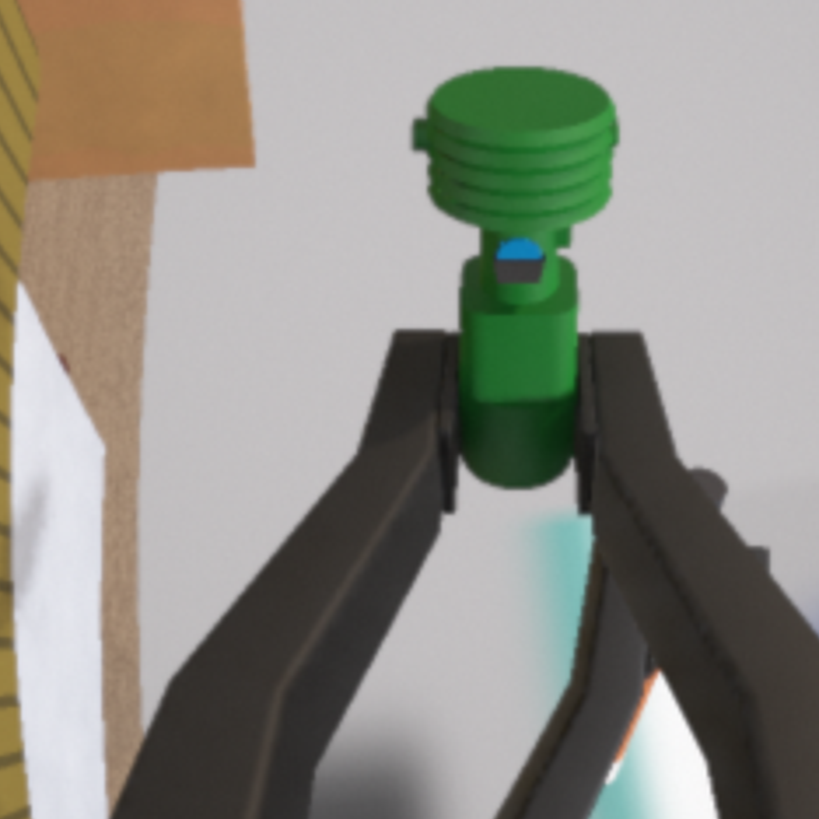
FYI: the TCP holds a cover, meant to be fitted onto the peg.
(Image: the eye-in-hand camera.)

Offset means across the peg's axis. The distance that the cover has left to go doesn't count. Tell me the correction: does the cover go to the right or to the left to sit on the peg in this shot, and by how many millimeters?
To the right, 31.7 millimeters
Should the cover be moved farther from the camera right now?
Yes
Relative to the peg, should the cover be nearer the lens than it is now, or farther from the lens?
Farther
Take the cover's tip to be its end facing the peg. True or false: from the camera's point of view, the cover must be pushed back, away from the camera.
True
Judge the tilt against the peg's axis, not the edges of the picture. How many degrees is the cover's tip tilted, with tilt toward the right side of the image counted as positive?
7°
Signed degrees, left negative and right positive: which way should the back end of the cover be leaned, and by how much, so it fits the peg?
+7°
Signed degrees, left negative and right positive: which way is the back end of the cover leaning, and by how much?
-7°
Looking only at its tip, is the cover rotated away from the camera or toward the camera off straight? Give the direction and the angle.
Away from the camera, 4°
